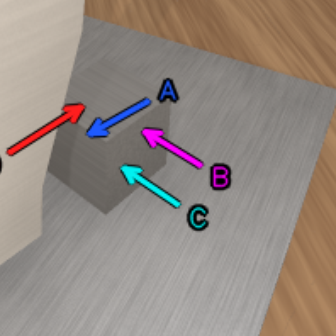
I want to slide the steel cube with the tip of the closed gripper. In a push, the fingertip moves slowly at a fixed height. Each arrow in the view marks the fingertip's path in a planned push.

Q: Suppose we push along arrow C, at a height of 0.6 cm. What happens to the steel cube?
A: It slides along with almost no turn.
